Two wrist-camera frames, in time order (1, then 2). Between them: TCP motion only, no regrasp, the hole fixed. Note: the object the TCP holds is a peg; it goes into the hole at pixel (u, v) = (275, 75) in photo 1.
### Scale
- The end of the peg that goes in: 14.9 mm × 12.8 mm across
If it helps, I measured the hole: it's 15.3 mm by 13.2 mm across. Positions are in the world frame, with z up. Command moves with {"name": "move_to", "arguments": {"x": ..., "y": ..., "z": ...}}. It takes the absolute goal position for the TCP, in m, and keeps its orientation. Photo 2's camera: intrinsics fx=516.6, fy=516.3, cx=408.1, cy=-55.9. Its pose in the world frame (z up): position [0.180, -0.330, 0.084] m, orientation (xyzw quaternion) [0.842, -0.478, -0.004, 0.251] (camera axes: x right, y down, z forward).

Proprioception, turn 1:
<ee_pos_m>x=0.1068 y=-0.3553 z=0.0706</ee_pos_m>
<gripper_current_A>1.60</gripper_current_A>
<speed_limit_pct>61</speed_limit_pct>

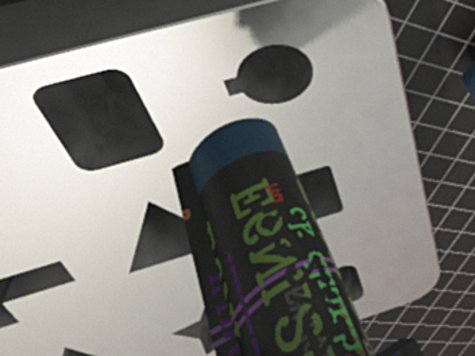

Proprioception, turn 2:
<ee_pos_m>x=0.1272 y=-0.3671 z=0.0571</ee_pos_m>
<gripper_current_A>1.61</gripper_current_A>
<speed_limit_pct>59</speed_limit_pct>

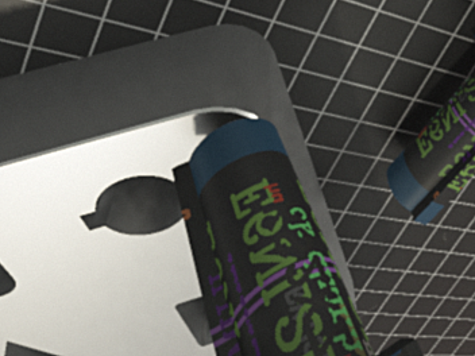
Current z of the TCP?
0.0571
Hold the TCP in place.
{"name": "move_to", "arguments": {"x": 0.1272, "y": -0.3671, "z": 0.0571}}
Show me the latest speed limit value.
59%
